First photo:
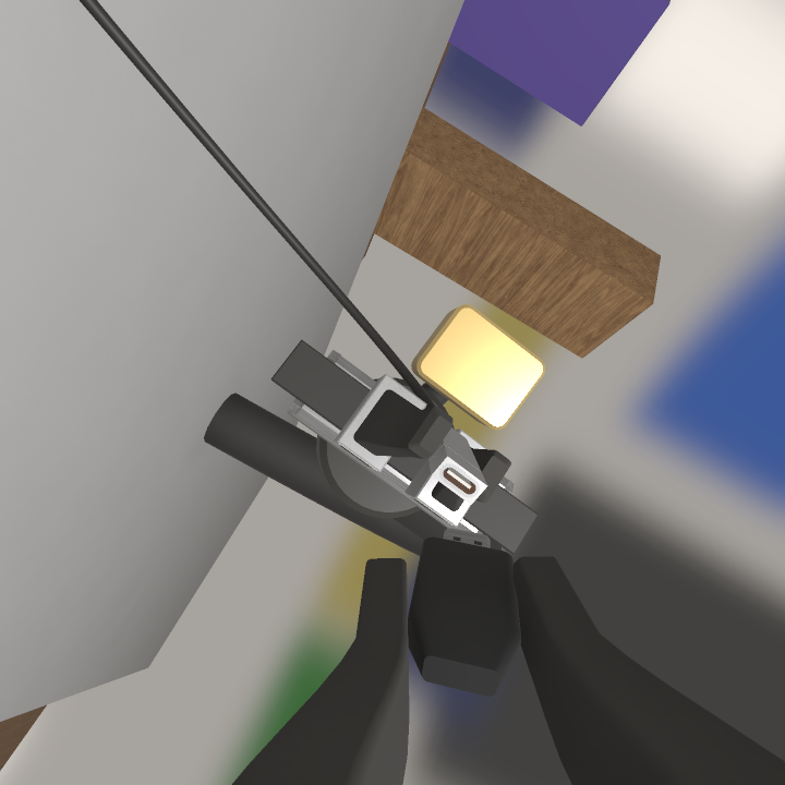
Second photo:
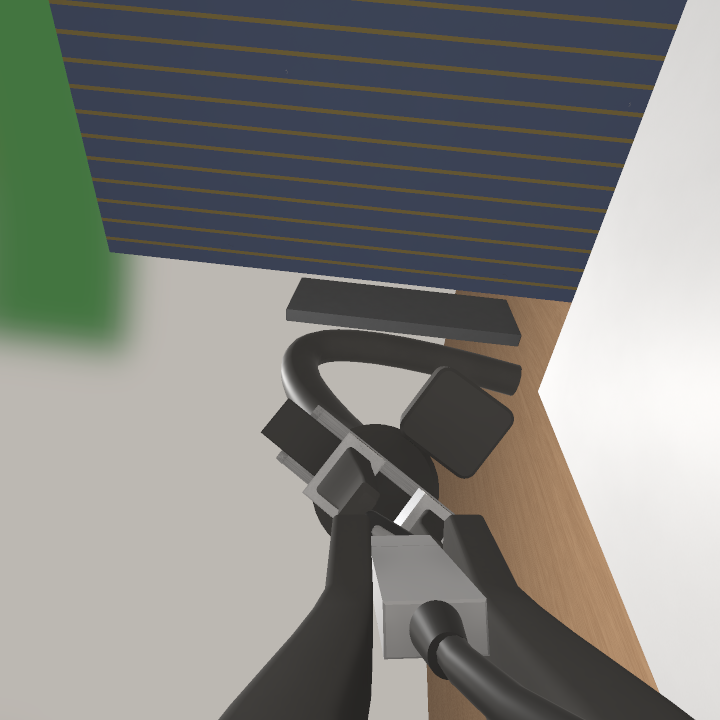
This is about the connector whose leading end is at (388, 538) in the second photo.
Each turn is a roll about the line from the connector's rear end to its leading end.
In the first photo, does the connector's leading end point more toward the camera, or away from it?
away
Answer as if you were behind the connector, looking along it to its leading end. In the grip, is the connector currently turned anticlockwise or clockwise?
clockwise
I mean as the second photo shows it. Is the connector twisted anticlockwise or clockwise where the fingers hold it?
anticlockwise
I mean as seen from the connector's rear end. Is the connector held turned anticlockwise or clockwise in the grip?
clockwise
